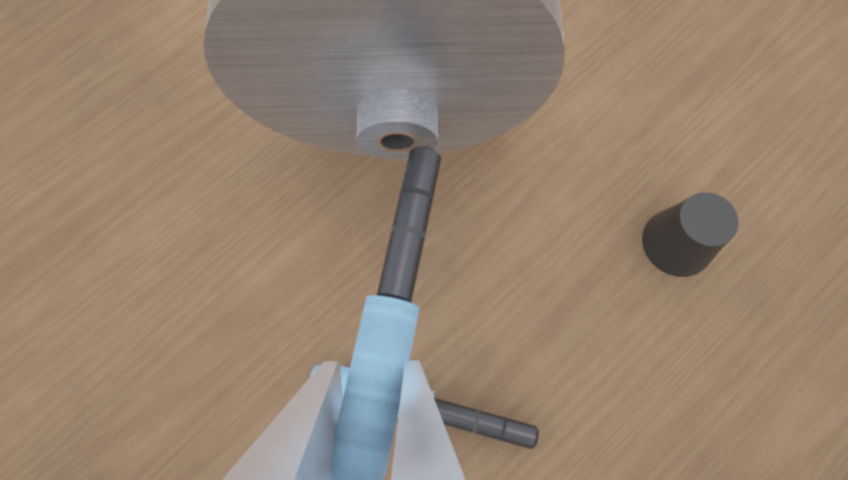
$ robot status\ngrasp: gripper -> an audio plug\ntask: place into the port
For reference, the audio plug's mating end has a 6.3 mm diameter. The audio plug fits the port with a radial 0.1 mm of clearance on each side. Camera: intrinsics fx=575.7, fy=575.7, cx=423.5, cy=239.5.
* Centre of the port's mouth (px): (397, 141)
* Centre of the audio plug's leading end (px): (426, 151)
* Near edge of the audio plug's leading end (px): (426, 146)
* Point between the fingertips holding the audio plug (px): (374, 384)
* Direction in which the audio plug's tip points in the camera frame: [0.20, -0.94, 0.29]
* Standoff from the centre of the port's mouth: 0.0022 m
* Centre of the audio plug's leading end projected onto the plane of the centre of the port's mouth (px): (426, 141)
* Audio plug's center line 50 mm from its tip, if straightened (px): (429, 426)
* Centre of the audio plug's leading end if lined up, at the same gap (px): (397, 152)

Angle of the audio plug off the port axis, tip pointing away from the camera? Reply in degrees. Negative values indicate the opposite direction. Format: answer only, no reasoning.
0

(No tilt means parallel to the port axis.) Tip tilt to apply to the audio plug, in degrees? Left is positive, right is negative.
+12°

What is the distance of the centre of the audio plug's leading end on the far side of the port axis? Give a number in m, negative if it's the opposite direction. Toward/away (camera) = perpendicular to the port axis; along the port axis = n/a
-0.0002

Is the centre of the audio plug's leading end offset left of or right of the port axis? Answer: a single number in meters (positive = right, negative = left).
0.0056

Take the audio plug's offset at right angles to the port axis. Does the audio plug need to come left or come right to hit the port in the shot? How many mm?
Left, 5.6 mm
